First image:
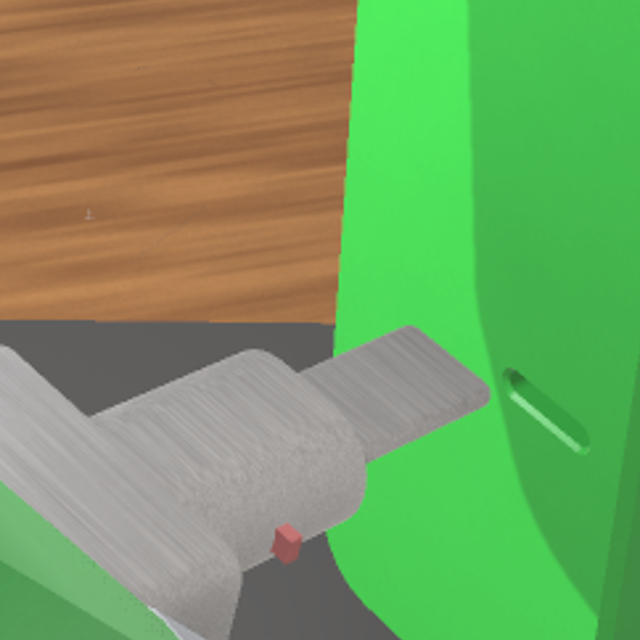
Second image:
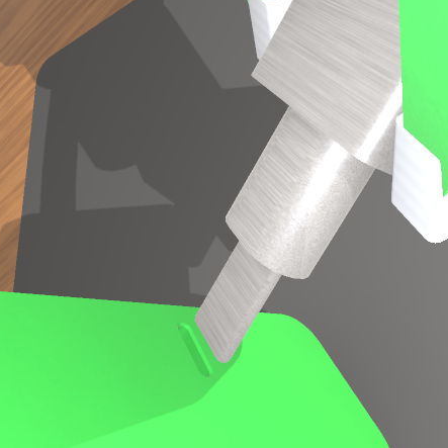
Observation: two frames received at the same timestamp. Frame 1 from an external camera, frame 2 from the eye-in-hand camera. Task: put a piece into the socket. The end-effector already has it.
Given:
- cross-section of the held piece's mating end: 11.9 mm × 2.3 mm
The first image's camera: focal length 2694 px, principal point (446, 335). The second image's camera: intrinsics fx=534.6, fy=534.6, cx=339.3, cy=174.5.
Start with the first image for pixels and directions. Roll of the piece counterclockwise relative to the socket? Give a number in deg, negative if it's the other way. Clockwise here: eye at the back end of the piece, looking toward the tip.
-6.3

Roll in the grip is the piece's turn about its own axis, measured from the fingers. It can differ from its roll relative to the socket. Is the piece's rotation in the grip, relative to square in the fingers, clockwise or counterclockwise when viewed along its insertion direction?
Clockwise

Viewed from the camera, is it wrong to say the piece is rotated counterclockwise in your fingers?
Yes

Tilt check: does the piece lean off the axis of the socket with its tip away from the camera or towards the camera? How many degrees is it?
Away, 8.7°

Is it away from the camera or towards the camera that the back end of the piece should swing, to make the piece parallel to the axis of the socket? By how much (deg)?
Away, 8.7°

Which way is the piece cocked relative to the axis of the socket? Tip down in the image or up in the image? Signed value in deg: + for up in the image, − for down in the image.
2.1
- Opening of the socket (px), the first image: (545, 410)
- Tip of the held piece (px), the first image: (448, 363)
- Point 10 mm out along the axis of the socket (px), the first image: (464, 446)
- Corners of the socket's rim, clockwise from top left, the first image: (507, 368), (587, 433), (584, 454), (505, 388)
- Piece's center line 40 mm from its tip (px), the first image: (122, 515)
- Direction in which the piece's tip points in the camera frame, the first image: [0.69, -0.31, 0.65]
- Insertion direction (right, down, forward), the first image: [0.79, -0.32, 0.53]
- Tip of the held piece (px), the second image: (210, 339)
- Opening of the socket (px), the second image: (194, 348)
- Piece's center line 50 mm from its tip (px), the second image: (360, 87)
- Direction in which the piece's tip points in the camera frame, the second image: [-0.51, 0.84, 0.17]
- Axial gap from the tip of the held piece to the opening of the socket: 8.4 mm
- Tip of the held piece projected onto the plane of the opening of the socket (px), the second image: (182, 372)
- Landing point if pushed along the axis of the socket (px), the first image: (517, 335)

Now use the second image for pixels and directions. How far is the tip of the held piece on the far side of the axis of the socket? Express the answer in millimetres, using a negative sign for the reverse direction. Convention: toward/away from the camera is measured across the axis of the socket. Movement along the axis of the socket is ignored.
-7.6

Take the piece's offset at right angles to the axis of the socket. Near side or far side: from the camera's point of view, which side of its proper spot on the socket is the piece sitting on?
Near side

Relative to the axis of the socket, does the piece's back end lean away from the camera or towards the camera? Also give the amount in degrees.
Away, 0.3°
